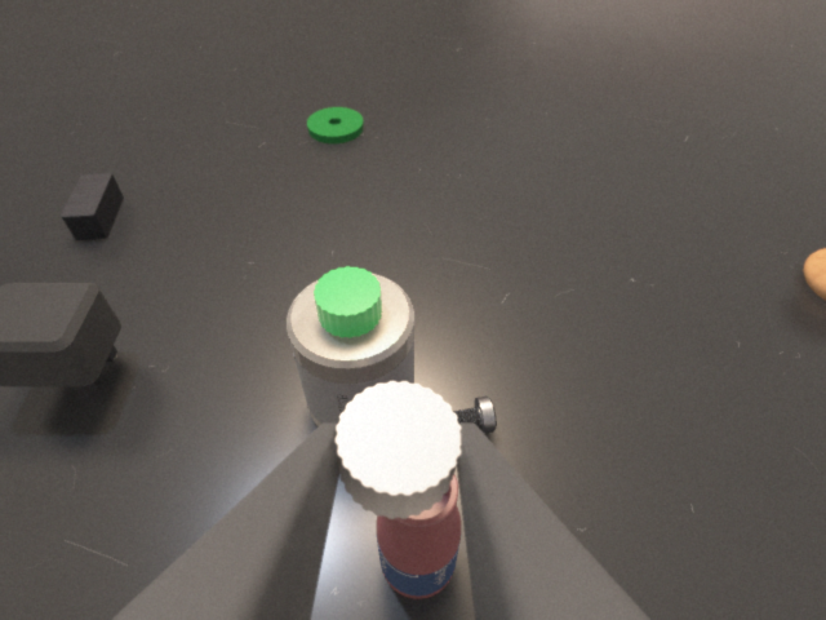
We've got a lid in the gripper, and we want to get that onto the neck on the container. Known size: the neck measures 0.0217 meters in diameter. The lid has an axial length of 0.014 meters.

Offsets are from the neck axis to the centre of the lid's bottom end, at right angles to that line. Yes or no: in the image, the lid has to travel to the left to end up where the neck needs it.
No
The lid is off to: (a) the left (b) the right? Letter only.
a
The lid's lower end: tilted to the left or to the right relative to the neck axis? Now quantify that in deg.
4 degrees left
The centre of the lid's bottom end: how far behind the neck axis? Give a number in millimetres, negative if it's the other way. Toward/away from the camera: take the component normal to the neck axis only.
-2.0
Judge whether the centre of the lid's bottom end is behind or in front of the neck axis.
in front
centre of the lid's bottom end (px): (396, 460)
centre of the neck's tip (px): (419, 487)
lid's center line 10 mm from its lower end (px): (398, 441)
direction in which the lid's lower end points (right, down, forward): [-0.07, 0.66, 0.75]
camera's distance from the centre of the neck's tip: 15.9 cm
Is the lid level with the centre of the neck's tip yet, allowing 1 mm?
no
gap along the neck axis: 20.6 mm
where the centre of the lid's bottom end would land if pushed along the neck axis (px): (398, 494)
